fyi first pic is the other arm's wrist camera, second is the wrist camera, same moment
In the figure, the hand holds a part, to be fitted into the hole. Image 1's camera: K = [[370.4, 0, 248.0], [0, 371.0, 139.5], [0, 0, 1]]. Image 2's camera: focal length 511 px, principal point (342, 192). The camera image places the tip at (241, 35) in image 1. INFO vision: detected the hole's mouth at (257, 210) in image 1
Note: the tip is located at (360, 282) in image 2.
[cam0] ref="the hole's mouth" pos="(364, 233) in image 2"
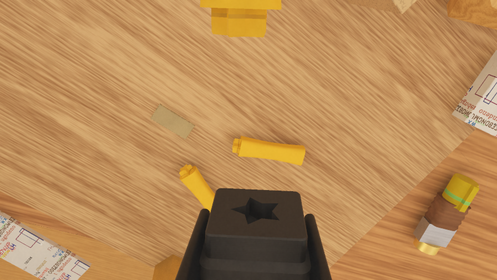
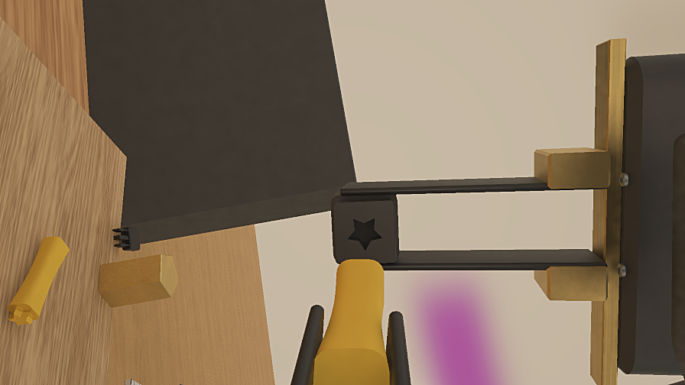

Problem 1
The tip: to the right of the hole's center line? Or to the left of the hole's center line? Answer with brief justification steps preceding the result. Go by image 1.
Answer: Tip at (241, 35), hole at (257, 210)
Gap along the axis ≈ 44.3 mm
Pushed straight in, it lands at (237, 208)
Its miss has a component of 19.7 px to the left
Scale that way ≈ 3.79 px/mm
Offset = 19.7 / 3.79 = 5.2 mm
So: Left
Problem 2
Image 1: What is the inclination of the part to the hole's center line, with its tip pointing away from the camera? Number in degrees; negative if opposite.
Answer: 0
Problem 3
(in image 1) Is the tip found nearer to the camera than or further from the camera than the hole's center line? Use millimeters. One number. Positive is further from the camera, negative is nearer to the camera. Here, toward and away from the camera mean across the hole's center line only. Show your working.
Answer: Image 1: tip at (241, 35), hole at (257, 210)
Image 2: tip at (360, 282), hole at (364, 233)
Let g be the gap along the axis, d the offset away from image 1's camera, and s the offset to the right in image 1
s ≈ -5.2 mm
In image 1 it looks 38.0 mm out along the axis: 0.85 g + 0.52 d + 0.02 s = 38.0
In image 2 it looks 0.4 mm across the axis (right is positive): -0.99 d - 0.17 s = 0.4
Solving: g = 44.5 mm, d = 0.5 mm
So: 0.5
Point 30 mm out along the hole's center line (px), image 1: (261, 99)
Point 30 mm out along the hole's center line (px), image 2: (362, 253)
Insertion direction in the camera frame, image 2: [0.06, -0.14, 0.99]
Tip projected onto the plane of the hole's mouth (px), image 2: (364, 246)
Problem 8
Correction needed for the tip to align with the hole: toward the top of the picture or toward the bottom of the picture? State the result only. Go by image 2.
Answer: Up
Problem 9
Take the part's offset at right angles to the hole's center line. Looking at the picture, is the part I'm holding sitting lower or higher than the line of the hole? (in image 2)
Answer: lower
